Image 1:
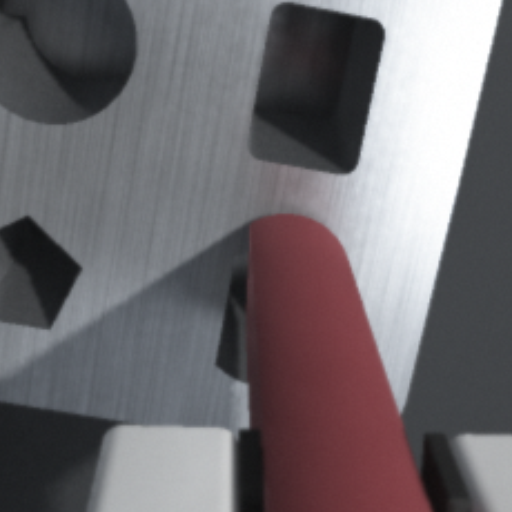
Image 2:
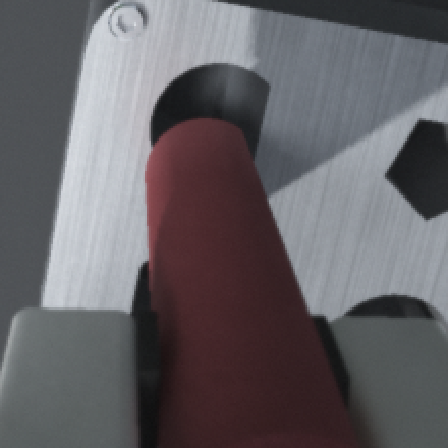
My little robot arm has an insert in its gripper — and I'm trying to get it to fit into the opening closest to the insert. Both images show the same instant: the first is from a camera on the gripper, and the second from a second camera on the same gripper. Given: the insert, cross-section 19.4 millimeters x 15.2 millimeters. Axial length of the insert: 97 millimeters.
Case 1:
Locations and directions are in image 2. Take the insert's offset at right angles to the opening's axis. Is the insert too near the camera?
No

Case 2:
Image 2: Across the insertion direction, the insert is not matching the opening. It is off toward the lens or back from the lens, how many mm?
Back from the lens, 6 mm.

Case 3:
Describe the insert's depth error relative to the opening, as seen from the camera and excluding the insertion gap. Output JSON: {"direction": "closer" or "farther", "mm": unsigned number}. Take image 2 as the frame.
{"direction": "farther", "mm": 6}

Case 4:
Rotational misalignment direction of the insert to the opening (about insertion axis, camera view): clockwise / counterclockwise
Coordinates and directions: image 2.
counterclockwise

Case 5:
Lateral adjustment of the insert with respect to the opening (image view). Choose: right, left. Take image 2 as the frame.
Right

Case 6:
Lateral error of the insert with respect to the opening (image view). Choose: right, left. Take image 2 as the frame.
Left
